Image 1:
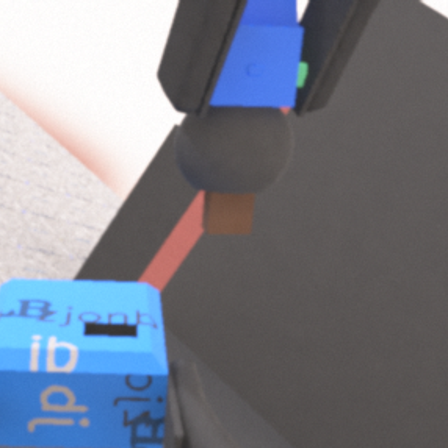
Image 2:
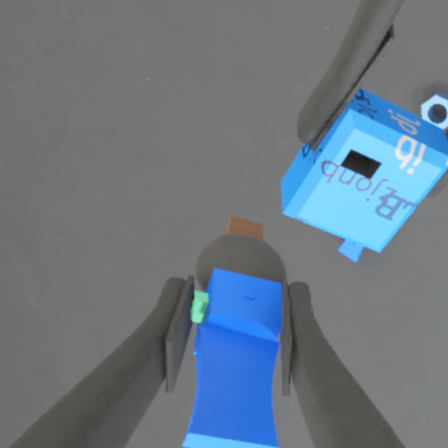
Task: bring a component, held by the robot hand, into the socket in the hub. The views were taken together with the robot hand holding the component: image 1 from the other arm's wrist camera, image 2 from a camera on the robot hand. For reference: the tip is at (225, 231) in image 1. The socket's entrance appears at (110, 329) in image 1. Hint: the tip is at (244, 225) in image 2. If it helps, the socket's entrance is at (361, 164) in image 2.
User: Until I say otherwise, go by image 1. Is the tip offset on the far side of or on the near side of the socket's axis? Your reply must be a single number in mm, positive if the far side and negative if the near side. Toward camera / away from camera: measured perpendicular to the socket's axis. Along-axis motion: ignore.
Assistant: +22
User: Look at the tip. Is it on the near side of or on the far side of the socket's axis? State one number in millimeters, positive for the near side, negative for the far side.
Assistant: -22
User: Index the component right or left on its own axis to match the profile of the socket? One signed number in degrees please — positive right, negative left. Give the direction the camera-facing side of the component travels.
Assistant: -9.2
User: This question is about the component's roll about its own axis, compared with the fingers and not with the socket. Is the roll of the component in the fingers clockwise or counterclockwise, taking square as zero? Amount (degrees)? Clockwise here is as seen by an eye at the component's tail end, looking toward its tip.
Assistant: Clockwise, 15.8°
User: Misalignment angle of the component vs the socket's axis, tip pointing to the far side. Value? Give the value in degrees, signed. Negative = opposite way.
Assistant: -5.2
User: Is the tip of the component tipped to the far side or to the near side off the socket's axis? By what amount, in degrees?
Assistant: Near side, 5.2°
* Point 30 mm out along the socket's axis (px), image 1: (117, 134)
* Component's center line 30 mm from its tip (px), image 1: (243, 44)
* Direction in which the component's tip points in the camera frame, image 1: [-0.04, 0.91, 0.42]
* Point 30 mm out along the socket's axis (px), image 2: (379, 250)
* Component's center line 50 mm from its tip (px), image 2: (232, 417)
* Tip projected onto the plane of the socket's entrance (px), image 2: (244, 200)
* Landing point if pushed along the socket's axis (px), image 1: (220, 282)
